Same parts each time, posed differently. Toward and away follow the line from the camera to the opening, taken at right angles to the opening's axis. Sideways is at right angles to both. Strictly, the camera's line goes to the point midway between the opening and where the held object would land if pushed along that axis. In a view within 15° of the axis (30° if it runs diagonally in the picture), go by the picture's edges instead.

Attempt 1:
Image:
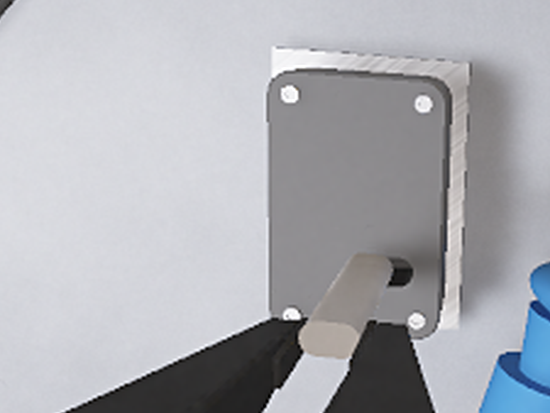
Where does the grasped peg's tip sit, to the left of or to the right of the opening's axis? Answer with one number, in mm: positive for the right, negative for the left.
-4

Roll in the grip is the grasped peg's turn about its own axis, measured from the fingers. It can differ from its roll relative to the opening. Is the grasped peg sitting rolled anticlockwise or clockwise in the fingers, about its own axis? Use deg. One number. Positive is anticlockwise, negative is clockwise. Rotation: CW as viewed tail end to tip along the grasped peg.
-3.8
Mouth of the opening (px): (389, 272)
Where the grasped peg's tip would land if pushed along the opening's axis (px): (370, 267)
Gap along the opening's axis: 0 mm

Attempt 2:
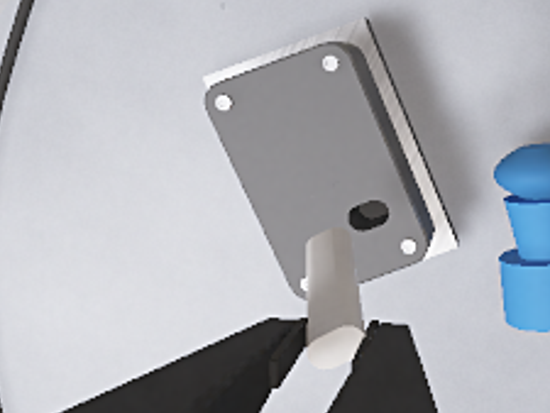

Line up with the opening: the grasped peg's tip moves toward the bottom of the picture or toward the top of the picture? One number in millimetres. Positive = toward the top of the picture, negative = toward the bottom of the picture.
0

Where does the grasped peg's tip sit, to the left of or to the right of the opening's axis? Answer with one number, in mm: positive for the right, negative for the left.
-4

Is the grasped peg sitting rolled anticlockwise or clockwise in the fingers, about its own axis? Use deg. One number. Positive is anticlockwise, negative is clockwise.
27.7
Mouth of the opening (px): (368, 215)
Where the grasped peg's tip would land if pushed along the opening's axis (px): (352, 217)

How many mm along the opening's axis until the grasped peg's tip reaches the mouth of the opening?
Hard to tell from nearly end-on: about 21 to 46 mm. A look from the side would settle it.

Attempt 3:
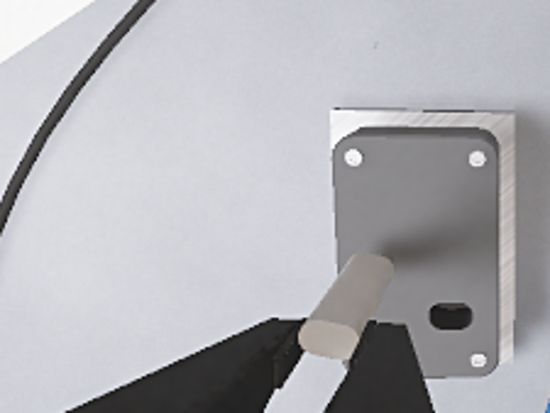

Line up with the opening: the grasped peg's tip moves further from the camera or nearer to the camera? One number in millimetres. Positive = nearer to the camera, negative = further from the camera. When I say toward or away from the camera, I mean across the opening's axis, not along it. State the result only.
-8

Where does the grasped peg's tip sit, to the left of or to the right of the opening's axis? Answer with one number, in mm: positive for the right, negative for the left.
-22

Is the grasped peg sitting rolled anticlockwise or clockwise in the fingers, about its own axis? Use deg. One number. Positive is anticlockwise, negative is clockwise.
-9.6
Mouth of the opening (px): (450, 316)
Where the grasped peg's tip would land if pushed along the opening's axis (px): (376, 258)
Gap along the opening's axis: 9 mm

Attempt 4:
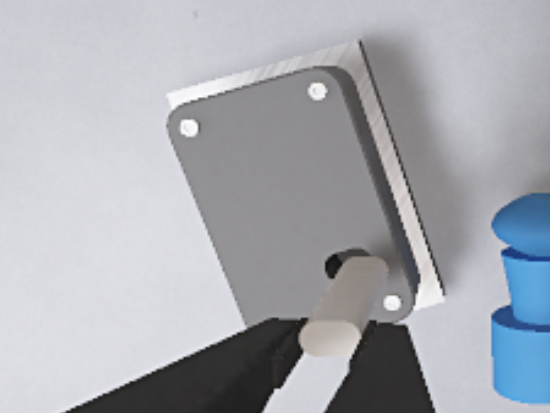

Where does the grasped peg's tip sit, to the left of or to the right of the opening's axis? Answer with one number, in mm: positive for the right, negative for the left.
4

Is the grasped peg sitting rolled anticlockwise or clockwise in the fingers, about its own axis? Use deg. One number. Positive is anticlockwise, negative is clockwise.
2.9
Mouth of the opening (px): (348, 265)
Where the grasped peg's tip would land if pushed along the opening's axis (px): (365, 270)
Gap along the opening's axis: 0 mm

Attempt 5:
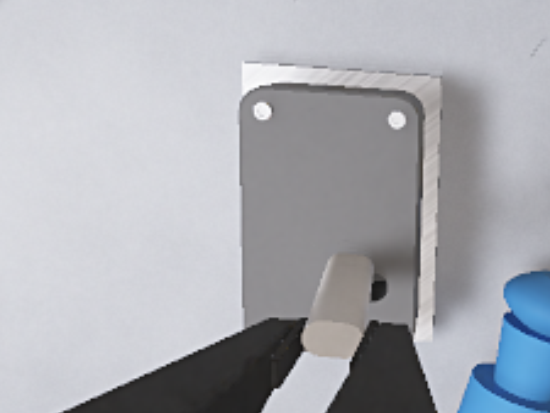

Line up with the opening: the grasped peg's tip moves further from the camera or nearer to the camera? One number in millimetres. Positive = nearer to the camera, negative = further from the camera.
-3

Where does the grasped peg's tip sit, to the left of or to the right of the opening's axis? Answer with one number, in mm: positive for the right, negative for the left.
-4

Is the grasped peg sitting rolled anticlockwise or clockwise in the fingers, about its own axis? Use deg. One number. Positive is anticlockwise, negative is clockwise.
-6.3
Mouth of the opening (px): (363, 286)
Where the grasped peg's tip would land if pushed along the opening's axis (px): (350, 267)
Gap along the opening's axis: 0 mm
